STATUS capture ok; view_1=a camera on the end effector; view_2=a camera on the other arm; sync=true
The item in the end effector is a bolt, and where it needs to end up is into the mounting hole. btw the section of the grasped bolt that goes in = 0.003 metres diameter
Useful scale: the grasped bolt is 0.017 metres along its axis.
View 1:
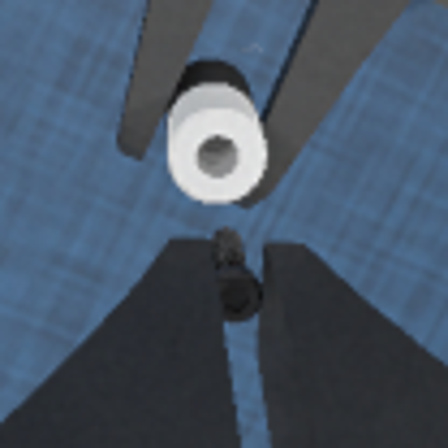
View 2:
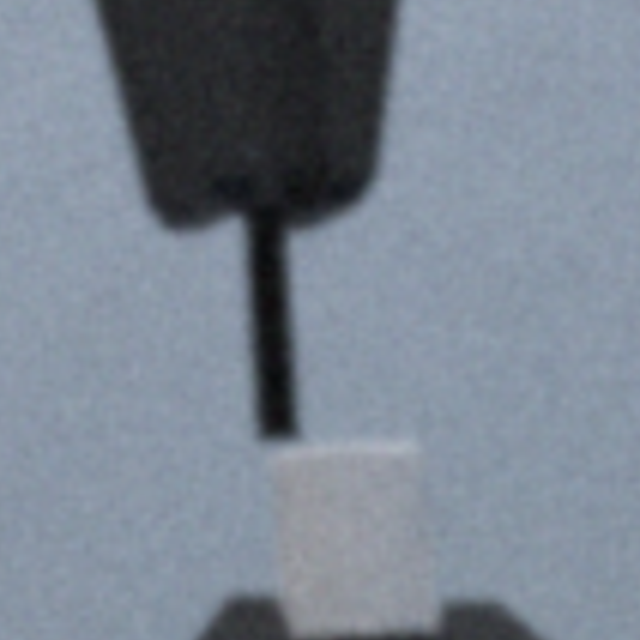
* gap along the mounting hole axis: 0.18 cm
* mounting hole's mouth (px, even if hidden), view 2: [348, 451]
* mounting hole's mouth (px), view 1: [217, 156]
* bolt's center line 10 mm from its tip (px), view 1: [231, 274]
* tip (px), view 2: [278, 439]
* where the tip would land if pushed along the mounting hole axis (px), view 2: [280, 468]
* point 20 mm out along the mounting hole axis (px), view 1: [227, 216]
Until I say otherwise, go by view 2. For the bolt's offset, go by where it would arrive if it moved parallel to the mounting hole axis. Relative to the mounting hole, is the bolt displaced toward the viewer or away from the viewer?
Away from the viewer
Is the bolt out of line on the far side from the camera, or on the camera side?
On the far side from the camera, 6.4 mm.
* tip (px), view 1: [226, 241]
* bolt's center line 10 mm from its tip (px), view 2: [268, 280]
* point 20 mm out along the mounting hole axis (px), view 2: [327, 121]
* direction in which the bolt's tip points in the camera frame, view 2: [0.06, 1.00, -0.05]
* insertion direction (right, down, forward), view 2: [0.06, 1.00, -0.05]
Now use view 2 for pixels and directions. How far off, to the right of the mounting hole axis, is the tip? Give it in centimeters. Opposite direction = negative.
-0.42
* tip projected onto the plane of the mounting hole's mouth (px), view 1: [225, 236]
